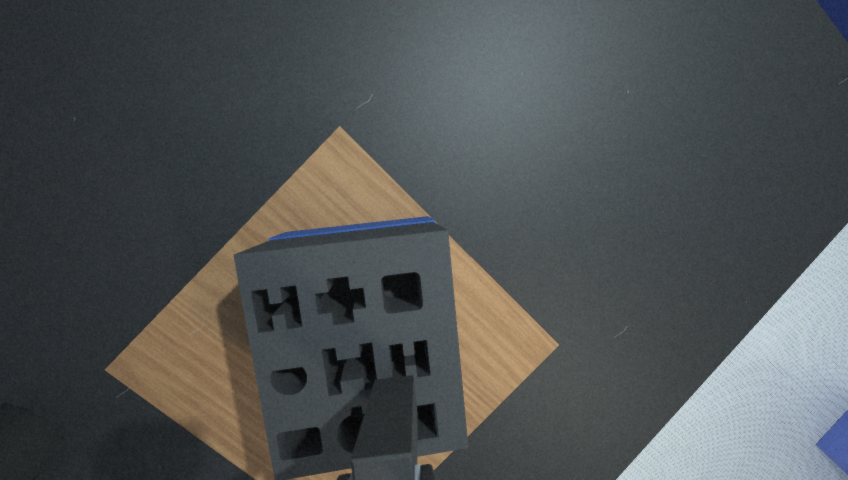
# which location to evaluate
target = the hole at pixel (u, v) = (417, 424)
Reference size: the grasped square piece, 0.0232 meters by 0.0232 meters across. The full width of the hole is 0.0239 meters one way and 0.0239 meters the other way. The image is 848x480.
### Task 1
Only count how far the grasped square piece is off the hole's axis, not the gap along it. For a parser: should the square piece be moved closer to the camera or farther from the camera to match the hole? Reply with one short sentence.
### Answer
It should be moved farther from the camera.

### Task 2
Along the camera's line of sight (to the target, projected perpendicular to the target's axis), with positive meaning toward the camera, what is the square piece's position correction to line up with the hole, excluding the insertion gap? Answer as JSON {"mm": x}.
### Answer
{"mm": -26.1}

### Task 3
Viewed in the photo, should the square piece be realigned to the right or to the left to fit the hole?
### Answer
Right

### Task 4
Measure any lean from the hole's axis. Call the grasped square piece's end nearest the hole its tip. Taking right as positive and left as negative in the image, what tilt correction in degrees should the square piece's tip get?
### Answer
-4°

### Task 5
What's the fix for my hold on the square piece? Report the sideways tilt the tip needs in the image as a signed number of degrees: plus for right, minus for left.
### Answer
-4°

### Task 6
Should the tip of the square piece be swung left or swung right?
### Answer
It should be swung left.

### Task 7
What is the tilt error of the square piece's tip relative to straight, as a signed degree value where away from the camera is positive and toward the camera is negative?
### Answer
+8°
